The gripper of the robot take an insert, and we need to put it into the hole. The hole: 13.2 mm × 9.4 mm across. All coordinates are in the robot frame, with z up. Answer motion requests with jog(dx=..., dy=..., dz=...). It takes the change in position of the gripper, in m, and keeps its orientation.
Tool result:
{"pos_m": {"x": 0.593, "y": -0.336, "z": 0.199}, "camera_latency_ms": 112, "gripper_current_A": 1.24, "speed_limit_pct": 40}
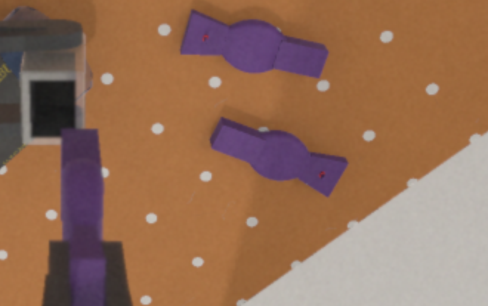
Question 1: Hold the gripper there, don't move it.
jog(dx=0.000, dy=0.000, dz=0.000)

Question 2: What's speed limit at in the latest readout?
40%
